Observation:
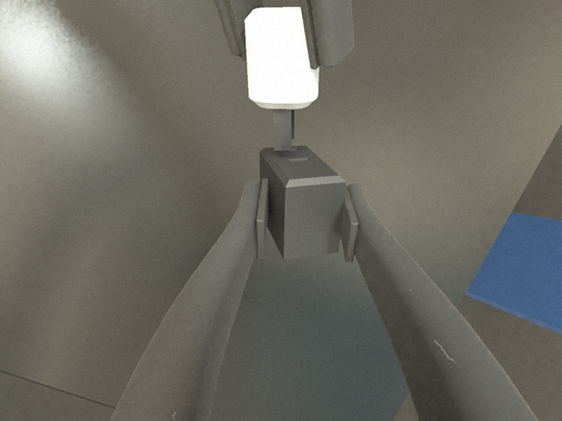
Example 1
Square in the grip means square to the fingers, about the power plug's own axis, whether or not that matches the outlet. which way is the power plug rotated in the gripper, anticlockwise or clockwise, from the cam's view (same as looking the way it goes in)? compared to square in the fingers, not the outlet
anticlockwise
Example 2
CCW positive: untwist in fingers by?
-30.3°
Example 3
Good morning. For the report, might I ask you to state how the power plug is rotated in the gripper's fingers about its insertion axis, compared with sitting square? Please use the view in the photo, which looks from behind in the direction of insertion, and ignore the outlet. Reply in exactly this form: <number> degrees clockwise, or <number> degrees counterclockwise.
30.3 degrees counterclockwise
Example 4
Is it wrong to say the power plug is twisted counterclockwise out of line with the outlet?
Yes
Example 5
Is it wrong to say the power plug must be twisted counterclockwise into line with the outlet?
No
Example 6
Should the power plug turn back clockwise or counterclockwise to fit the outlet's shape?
counterclockwise
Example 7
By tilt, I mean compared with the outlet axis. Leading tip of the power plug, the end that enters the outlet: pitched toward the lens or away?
Away
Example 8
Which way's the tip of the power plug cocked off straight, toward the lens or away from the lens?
Away
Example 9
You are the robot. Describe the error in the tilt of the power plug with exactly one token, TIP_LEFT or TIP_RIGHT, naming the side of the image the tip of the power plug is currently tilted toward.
TIP_RIGHT
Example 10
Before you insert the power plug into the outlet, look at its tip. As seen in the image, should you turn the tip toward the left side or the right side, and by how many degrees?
The left side, 1.6 degrees
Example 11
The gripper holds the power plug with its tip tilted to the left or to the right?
The tip is tilted to the right.
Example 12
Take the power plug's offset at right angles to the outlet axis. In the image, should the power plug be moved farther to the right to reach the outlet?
Yes
